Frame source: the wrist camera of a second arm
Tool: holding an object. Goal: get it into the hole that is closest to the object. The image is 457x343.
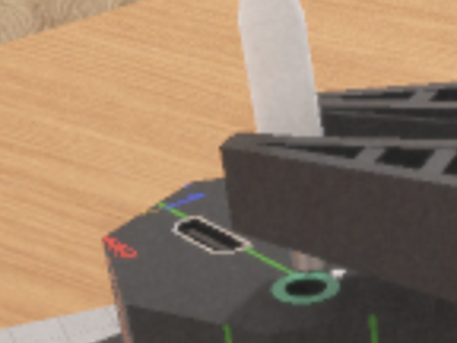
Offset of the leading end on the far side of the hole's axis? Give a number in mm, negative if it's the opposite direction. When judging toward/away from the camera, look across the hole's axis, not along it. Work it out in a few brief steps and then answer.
Leading end at x=312, y=269, hole at x=305, y=287
Gap along the axis ≈ 3.2 mm
Pushed straight in, it lands at x=314, y=288
Its miss has a component of 1.9 px closer to the camera
Scale that way ≈ 3.05 px/mm
Offset = 1.9 / 3.05 = 0.6 mm
Final answer: -0.6

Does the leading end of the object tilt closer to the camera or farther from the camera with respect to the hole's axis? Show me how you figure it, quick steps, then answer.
Leading end at x=312, y=269
30 mm back along its center line: x=278, y=62
If it were straight, that would be at x=288, y=68
The difference has a component of 8.6 px farther from the camera
At about 2.4 px/mm, that's 8.6 / 2.4 = 3.6 mm
Its top leans asin(3.6 / 30) = 7° that way, so its leading end points closer to the camera
Final answer: closer

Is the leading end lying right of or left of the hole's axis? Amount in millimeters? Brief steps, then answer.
Leading end at x=312, y=269, hole at x=305, y=287
Gap along the axis ≈ 3.2 mm
Pushed straight in, it lands at x=314, y=288
Its miss has a component of 8.5 px right
Scale that way ≈ 6.88 px/mm
Offset = 8.5 / 6.88 = 1.2 mm
Final answer: right, 1.2 mm

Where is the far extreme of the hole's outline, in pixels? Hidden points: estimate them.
x=304, y=278

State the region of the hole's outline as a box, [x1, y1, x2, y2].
[284, 278, 327, 297]

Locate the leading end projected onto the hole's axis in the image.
x=303, y=268

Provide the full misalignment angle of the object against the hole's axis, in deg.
7°
